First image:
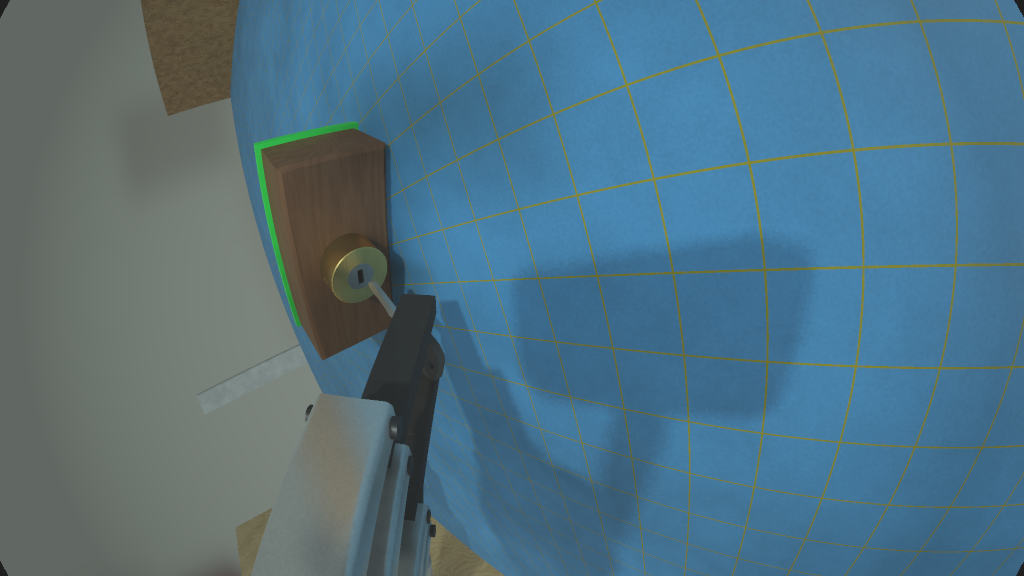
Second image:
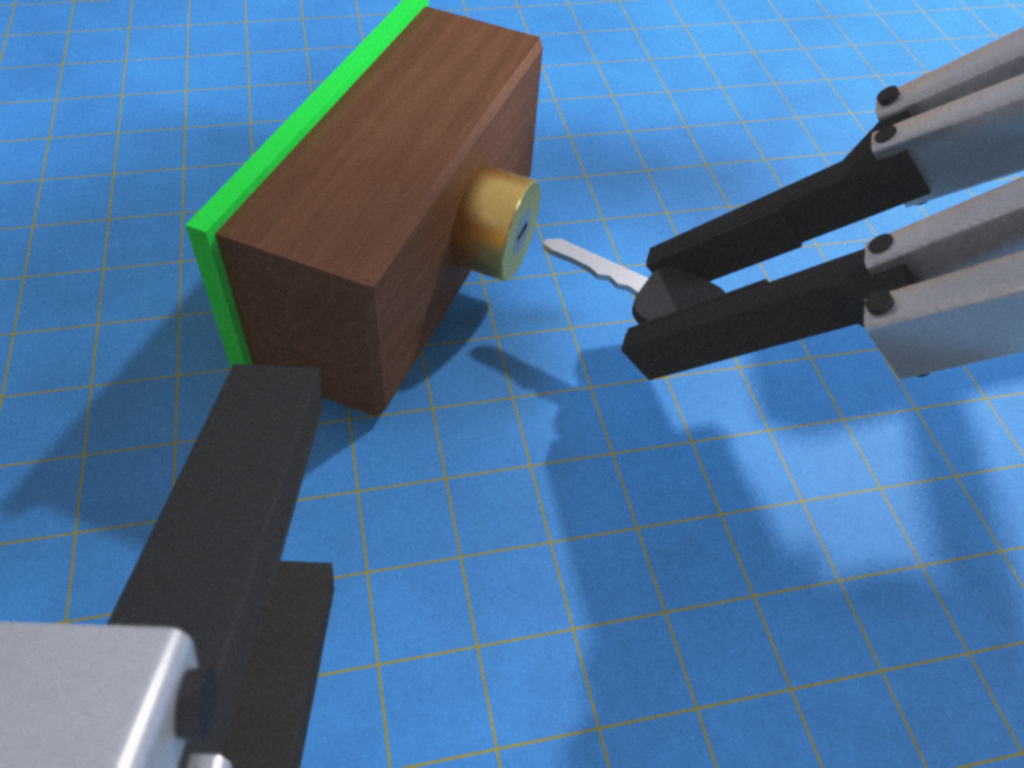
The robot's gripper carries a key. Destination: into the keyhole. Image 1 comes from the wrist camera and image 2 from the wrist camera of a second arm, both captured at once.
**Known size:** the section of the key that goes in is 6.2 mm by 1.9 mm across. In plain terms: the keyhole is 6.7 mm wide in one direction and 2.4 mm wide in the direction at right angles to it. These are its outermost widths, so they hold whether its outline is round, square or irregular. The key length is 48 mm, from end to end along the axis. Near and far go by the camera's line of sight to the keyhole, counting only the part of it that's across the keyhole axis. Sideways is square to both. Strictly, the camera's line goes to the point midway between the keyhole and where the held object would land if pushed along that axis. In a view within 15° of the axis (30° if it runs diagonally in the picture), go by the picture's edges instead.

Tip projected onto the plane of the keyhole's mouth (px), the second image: (521, 236)
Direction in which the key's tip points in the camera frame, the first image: [-0.68, -0.63, 0.39]

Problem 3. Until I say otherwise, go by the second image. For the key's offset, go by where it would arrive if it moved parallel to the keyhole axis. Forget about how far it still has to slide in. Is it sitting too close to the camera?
No

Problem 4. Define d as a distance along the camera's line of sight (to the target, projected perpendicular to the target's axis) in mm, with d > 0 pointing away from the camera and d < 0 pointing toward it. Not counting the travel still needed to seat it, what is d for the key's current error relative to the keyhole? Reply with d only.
0.9
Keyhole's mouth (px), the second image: (522, 231)

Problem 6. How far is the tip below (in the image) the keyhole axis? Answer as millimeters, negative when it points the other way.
+1.1

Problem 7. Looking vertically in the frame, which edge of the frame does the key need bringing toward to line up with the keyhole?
The top edge
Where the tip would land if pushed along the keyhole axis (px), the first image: (363, 275)
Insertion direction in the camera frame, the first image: [-0.71, -0.51, 0.49]

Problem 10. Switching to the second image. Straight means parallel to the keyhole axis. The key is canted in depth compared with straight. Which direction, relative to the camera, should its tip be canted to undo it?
Toward the camera

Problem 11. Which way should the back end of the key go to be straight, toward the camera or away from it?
Away from the camera, by 7°.
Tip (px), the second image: (544, 243)
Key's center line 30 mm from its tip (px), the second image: (651, 292)
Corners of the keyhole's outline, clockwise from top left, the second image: (527, 220), (526, 227), (516, 243), (517, 236)
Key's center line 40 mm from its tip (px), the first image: (426, 354)
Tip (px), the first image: (370, 283)

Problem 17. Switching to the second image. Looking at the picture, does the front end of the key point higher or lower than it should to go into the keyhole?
higher

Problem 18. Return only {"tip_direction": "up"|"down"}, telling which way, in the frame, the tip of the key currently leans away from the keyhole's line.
{"tip_direction": "up"}
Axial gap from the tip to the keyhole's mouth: 6.3 mm
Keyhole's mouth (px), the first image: (360, 276)
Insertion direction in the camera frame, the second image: [-0.93, -0.33, 0.19]
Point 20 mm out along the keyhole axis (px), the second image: (596, 255)
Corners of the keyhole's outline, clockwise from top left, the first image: (357, 270), (362, 268), (364, 281), (359, 283)
